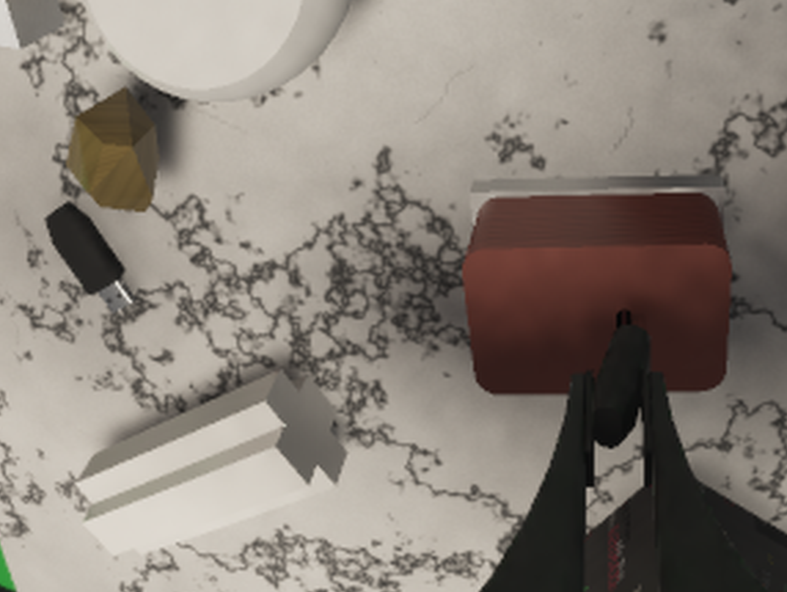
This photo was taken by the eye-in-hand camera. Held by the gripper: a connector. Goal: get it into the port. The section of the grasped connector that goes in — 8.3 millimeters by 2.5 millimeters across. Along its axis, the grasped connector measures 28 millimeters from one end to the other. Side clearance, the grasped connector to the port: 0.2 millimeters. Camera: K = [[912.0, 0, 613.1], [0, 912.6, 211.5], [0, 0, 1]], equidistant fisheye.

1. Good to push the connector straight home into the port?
Not yet. Tilt the connector's back end 12 degrees to the right, pivoting on its tip. Shift the connector 2.8 mm to the left and 2.0 mm away from the viewer. Then guide it straight in.
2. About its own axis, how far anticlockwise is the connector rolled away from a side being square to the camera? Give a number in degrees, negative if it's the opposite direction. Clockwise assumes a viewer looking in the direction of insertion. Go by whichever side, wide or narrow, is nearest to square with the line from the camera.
16
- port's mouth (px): [624, 329]
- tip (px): [639, 332]
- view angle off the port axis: 33 degrees
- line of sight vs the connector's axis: 34 degrees
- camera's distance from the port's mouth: 17.0 cm
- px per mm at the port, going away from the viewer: 4.5
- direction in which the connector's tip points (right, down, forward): [0.20, -0.41, 0.89]
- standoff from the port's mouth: 4.4 mm
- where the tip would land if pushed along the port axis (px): [638, 319]
